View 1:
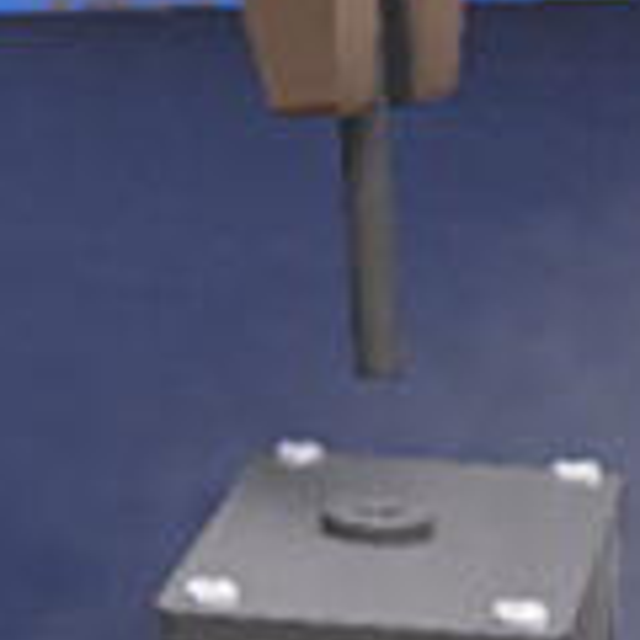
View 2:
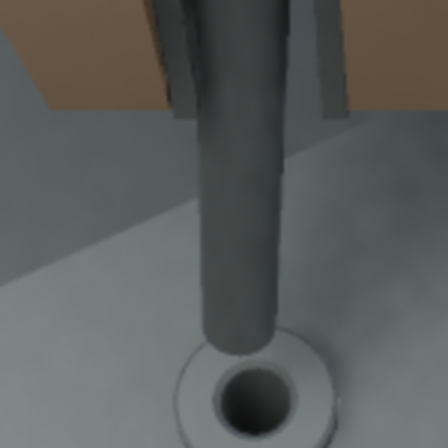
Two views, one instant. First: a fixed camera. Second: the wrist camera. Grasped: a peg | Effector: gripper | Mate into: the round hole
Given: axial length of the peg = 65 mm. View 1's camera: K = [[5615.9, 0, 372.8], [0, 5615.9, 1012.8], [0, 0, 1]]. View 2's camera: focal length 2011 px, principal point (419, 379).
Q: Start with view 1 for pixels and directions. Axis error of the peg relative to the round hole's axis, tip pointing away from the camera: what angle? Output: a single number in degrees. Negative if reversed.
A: -10
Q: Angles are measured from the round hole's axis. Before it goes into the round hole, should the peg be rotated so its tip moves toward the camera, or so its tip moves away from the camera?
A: It should be rotated so its tip moves away from the camera.
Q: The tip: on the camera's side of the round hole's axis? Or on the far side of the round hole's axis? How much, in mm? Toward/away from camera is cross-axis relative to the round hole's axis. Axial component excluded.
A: 0.4 mm to the far side
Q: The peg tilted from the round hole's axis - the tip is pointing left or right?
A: right
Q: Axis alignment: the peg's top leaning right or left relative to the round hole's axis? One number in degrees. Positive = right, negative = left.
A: -7
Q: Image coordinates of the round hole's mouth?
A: (378, 509)
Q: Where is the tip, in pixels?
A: (379, 376)
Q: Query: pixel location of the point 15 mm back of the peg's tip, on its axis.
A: (371, 243)
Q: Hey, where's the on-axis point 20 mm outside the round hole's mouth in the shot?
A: (387, 335)
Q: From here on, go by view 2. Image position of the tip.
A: (239, 326)
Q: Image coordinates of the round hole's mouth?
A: (255, 399)
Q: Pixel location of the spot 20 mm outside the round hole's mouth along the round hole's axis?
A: (233, 311)
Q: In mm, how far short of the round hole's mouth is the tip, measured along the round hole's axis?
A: 15.2 mm
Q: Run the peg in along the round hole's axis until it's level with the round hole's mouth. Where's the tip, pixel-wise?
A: (255, 391)
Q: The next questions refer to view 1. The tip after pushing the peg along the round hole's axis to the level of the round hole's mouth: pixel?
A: (373, 508)
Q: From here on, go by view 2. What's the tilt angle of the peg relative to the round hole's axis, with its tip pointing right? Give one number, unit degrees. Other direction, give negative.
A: -7
